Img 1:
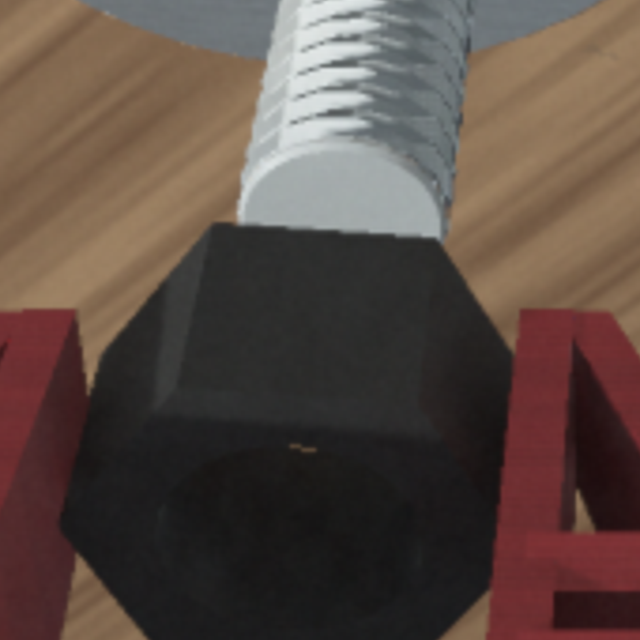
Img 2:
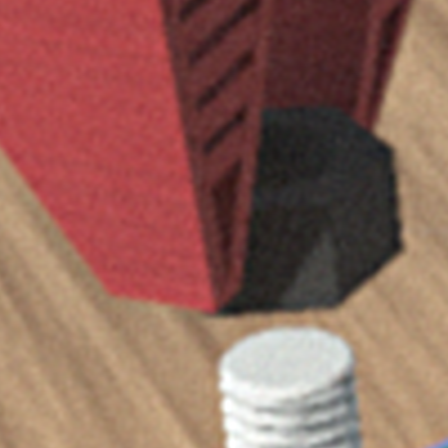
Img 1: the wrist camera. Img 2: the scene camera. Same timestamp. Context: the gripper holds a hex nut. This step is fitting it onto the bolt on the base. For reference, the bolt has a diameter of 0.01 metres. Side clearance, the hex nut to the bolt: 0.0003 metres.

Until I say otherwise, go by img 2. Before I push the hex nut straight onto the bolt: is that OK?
Yes. It's lined up and straight, so guide it straight on.
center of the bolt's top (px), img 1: x=342, y=224
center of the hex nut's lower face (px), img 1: x=318, y=363
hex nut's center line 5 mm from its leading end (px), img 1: x=302, y=464
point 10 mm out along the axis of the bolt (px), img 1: x=311, y=411
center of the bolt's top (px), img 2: x=287, y=358
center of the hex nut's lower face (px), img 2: x=276, y=264
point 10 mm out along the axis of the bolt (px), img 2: x=274, y=235
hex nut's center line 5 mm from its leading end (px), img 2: x=269, y=201
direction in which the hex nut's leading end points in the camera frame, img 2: [0.07, 0.84, 0.53]
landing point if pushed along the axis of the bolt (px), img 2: x=285, y=358
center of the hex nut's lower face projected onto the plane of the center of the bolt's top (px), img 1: x=341, y=223
